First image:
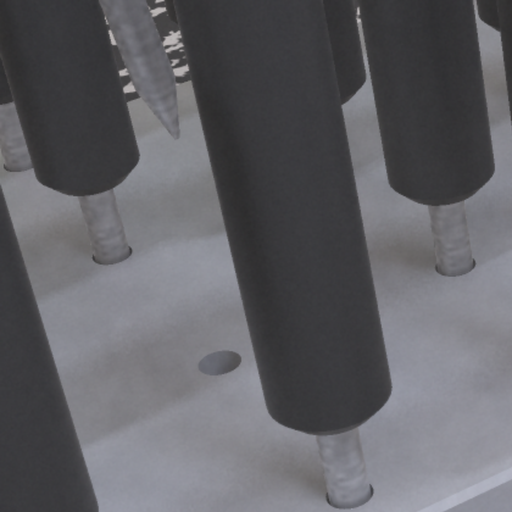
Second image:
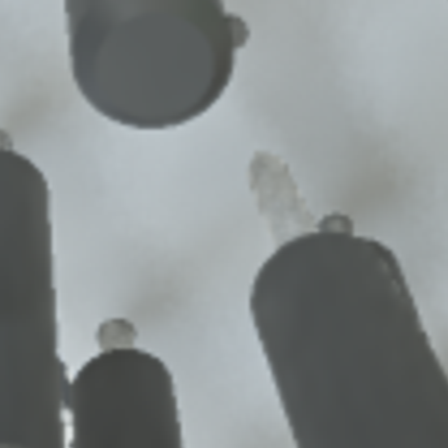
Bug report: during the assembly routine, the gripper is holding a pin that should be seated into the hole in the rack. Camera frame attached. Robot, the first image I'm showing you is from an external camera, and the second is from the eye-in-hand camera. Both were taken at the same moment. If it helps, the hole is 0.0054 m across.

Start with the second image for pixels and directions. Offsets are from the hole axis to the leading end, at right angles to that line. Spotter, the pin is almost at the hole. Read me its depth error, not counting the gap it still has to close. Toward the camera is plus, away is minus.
-1.3 mm
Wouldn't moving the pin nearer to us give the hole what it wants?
Yes
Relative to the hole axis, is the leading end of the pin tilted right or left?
Left
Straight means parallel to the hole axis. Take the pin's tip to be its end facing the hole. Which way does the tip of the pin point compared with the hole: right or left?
Left
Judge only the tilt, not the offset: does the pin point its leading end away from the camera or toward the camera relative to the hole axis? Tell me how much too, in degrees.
Away, 7°
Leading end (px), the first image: (177, 137)
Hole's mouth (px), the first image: (219, 362)
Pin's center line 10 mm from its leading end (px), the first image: (145, 59)
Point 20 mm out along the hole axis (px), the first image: (185, 223)
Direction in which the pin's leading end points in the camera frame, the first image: [0.21, 0.77, 0.60]
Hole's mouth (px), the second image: (228, 33)
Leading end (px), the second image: (258, 152)
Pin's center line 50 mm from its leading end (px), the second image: (339, 337)
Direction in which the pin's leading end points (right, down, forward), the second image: [-0.26, -0.37, 0.89]
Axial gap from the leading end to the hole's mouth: 31.2 mm
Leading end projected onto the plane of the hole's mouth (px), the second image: (226, 42)
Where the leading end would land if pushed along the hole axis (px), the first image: (230, 362)
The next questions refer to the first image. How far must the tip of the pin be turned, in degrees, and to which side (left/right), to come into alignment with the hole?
8 degrees, left
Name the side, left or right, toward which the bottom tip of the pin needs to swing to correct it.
left
